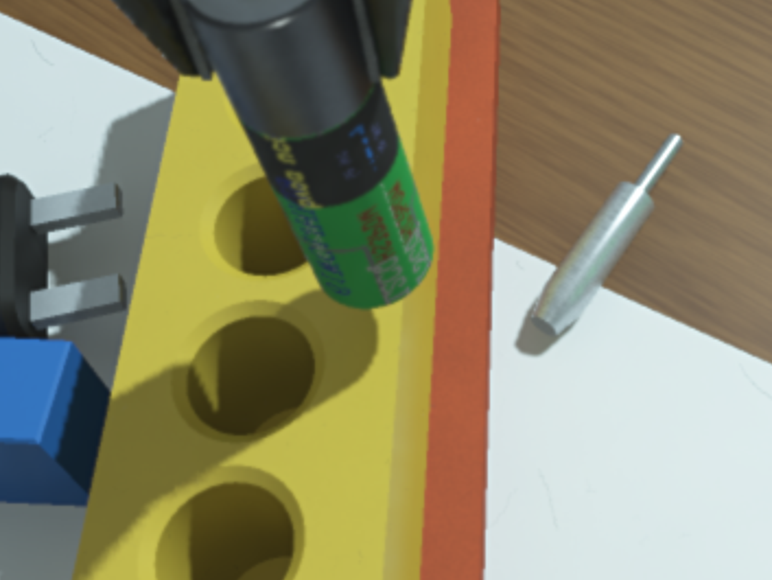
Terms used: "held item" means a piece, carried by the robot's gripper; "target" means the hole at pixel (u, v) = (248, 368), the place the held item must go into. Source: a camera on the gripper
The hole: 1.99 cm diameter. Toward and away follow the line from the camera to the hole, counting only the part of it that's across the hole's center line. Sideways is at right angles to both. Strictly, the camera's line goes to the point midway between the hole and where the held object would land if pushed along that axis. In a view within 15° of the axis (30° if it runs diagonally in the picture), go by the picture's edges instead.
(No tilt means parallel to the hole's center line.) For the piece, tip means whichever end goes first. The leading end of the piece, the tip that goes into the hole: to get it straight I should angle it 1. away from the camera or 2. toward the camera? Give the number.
1
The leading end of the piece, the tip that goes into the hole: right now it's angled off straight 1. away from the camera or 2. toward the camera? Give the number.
2
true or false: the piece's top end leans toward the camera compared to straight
false
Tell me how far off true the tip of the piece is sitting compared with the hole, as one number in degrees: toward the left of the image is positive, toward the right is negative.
-3°
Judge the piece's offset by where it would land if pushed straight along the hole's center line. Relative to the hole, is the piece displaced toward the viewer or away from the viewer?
Away from the viewer
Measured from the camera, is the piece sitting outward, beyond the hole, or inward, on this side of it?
Outward
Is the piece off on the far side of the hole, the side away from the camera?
Yes
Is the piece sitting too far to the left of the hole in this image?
No
